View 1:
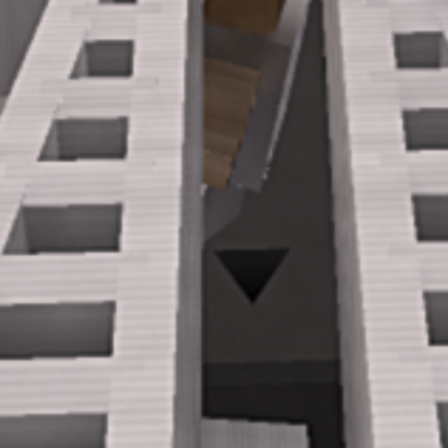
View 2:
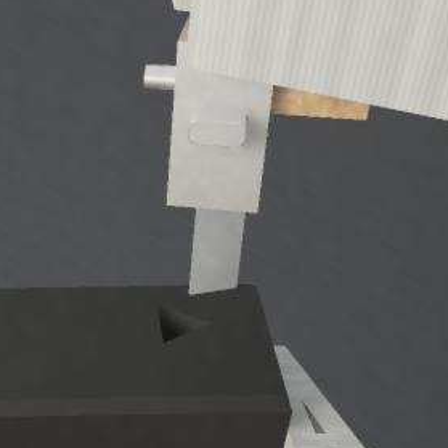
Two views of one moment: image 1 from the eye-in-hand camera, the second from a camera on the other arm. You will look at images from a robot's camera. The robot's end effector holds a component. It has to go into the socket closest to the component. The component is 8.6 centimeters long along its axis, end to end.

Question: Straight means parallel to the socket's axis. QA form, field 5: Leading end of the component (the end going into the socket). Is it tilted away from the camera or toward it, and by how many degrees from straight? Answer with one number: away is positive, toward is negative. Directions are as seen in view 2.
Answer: -9°
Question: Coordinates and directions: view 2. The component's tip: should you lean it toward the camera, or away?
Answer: away
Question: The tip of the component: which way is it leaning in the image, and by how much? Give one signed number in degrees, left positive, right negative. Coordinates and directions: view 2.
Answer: -2°
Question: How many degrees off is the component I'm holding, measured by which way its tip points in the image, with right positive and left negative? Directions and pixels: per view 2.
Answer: 2°
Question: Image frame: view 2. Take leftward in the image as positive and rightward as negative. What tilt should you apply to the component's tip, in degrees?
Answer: 2°
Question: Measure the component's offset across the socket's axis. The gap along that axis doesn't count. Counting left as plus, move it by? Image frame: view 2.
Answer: 2.8 mm
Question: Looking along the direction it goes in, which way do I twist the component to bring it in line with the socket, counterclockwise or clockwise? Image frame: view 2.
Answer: Twist it 14° counterclockwise.
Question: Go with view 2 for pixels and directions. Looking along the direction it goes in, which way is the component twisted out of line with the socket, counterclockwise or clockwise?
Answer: It's twisted 14° clockwise out of line.
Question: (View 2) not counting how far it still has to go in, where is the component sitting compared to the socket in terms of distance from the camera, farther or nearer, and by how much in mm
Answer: nearer, 3.6 mm
